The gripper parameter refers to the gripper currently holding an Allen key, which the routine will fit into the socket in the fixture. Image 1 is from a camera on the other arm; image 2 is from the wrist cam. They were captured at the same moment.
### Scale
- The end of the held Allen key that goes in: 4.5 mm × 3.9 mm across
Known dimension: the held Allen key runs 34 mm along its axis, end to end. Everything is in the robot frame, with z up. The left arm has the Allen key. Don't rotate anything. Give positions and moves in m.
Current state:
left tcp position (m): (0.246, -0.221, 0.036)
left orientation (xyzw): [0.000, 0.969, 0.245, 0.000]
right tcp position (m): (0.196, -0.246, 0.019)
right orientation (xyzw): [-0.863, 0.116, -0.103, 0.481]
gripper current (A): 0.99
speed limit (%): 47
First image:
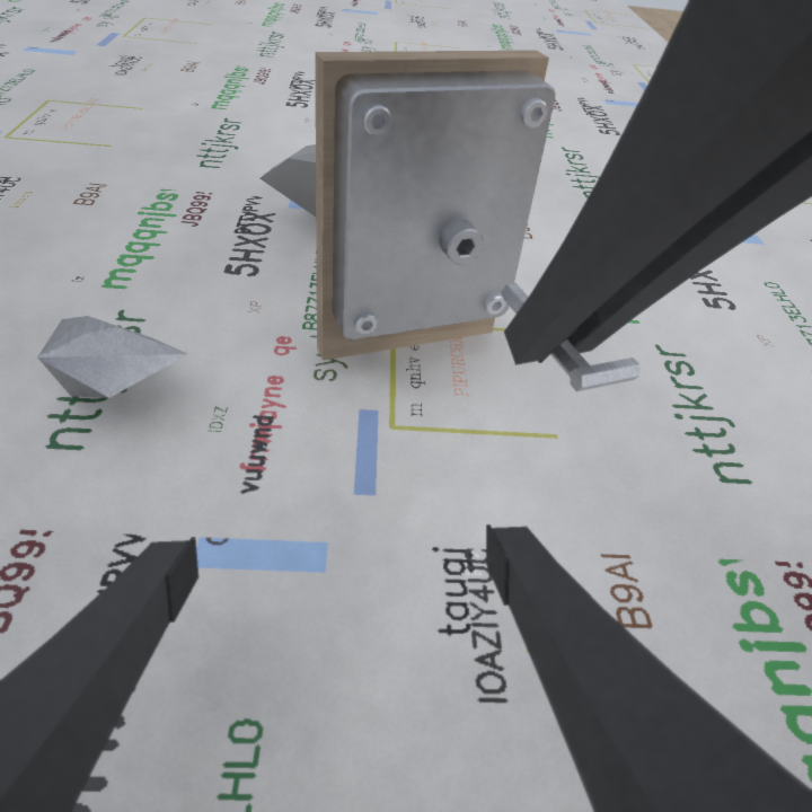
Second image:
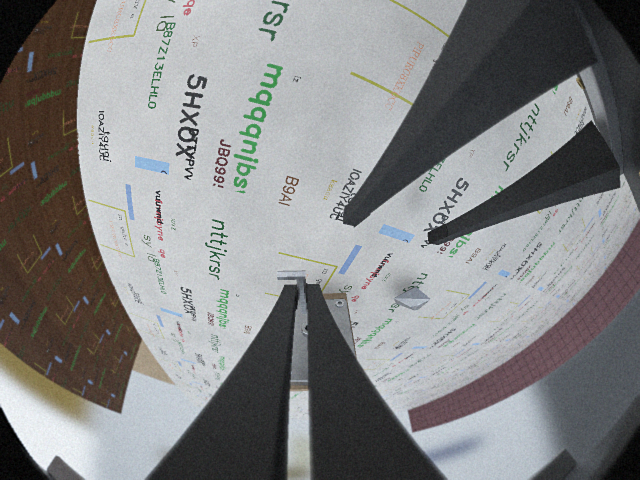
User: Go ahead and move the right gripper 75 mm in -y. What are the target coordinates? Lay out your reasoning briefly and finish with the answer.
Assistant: Now at (0.196, -0.246, 0.019)
Move by (0.000, -0.075, 0.000)
x: 0.196 + 0.000 = 0.196
y: -0.246 - 0.075 = -0.321
z: 0.019 + 0.000 = 0.019
Final answer: (0.196, -0.321, 0.019)
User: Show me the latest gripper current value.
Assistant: 0.99 A
